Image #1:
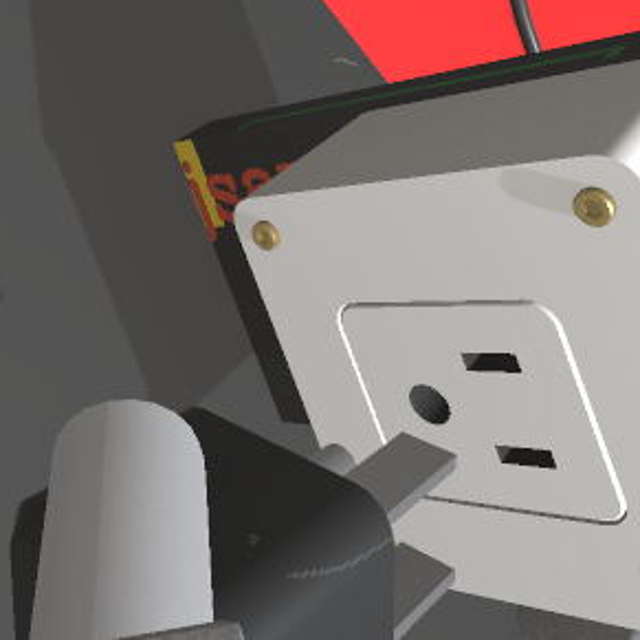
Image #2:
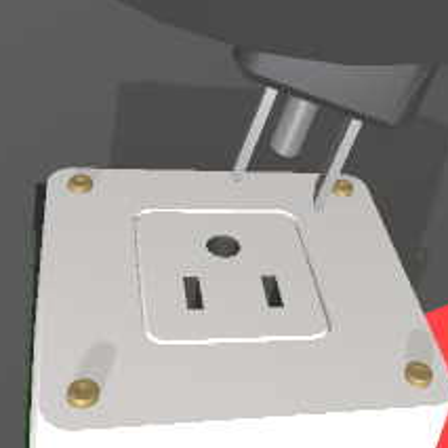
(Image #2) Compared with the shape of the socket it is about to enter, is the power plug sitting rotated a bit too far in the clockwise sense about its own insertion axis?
Yes

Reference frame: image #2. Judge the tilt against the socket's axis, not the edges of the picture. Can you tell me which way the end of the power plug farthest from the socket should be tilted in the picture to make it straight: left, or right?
Left

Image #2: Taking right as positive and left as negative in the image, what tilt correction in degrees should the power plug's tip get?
10°

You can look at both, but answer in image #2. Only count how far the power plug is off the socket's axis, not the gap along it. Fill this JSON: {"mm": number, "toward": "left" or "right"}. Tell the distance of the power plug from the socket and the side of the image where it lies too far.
{"mm": 4.8, "toward": "right"}

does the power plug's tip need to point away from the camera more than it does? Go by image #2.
yes

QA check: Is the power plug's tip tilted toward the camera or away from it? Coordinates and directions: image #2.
The tip is tilted 4° toward the camera.
